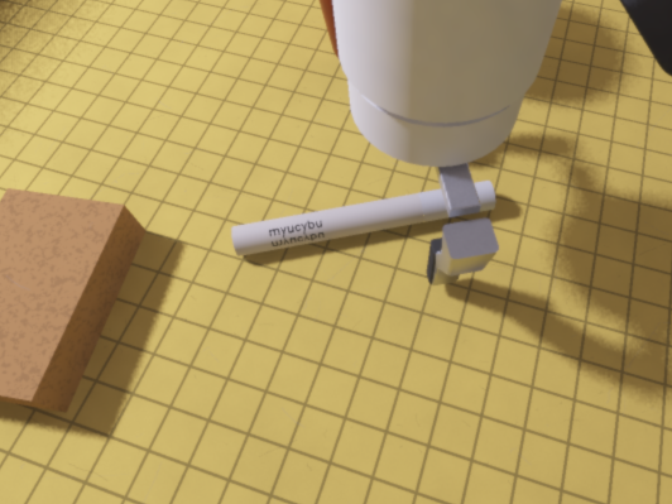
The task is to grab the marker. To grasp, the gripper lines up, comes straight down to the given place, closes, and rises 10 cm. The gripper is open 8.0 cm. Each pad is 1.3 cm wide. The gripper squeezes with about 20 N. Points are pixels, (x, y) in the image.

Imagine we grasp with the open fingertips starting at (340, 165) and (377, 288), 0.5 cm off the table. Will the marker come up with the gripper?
Yes.
